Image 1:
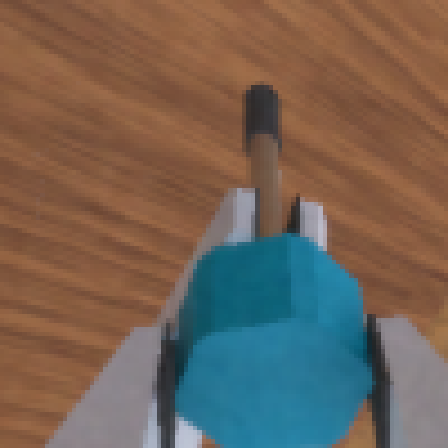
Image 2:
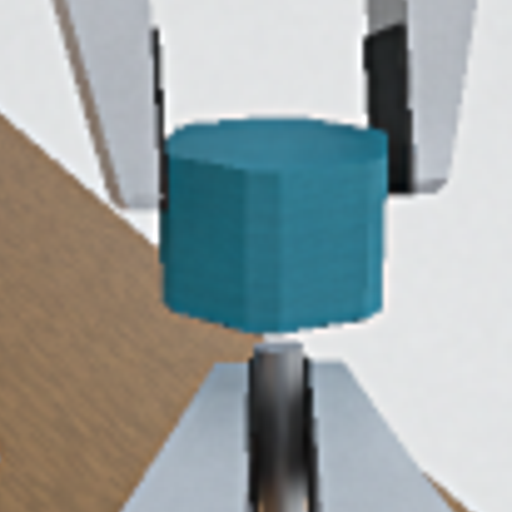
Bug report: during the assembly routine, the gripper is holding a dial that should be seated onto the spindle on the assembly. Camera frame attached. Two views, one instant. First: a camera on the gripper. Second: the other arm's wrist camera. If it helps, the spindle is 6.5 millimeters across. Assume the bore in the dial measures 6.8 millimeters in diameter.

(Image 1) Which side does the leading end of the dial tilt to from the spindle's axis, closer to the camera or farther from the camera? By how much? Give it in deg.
Closer, 9°
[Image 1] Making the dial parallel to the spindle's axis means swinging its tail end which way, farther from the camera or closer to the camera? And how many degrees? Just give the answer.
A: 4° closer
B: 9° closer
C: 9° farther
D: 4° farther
B
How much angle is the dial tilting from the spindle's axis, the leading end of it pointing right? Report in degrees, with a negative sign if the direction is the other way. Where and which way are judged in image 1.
0
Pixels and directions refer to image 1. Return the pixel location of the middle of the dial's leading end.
(269, 305)
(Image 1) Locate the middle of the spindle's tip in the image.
(268, 291)
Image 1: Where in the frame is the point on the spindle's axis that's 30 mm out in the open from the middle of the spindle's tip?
(272, 394)
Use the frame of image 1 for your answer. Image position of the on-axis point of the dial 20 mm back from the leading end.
(272, 389)
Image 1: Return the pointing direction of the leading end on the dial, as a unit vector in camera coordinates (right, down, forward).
[-0.03, -0.63, 0.77]
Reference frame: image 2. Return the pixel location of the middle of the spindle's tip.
(278, 345)
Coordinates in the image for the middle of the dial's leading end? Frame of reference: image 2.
(274, 292)
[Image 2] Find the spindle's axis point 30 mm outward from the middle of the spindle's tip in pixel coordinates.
(272, 121)
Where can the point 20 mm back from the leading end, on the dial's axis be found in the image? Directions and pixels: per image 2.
(276, 146)
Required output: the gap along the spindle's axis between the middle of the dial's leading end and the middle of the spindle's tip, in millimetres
7.0 mm
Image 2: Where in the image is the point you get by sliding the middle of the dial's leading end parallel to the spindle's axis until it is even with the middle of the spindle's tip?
(276, 343)
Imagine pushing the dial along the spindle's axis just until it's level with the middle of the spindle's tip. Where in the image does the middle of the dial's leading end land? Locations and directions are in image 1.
(268, 283)
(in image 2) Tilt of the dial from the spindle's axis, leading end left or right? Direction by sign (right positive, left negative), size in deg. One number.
-2
